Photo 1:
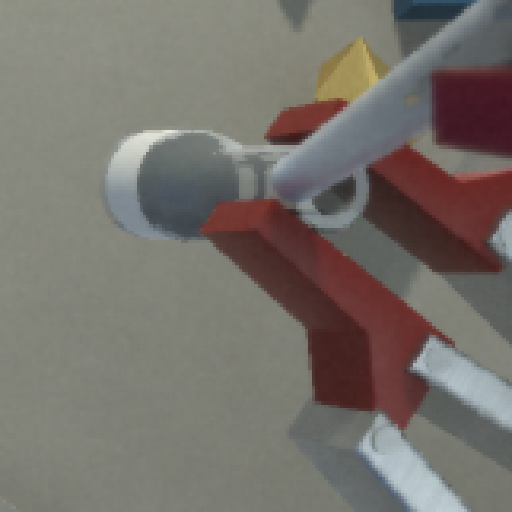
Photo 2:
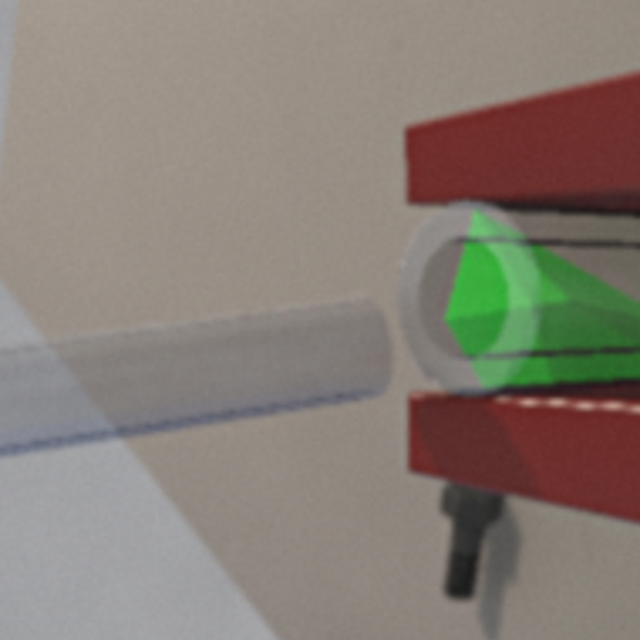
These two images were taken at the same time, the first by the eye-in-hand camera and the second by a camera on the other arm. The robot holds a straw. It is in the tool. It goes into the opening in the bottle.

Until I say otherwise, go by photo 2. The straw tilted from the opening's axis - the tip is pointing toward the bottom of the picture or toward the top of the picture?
up

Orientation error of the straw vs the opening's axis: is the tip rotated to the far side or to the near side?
near side

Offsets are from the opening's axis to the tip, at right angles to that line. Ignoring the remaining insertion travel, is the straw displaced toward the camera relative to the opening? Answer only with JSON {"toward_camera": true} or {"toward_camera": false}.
{"toward_camera": false}
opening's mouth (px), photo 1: x=332, y=188
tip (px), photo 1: x=295, y=178
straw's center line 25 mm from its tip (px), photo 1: x=322, y=160
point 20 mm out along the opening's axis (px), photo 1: x=401, y=189
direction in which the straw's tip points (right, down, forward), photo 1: [-0.09, 0.17, 0.98]
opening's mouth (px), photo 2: x=462, y=298
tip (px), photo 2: x=370, y=346
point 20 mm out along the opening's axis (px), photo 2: x=242, y=300
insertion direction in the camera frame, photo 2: [0.78, -0.02, 0.62]
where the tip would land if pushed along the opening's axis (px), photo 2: x=391, y=345
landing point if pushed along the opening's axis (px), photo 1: x=288, y=178

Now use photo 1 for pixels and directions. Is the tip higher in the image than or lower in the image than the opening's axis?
higher

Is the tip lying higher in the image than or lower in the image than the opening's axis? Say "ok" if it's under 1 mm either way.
higher
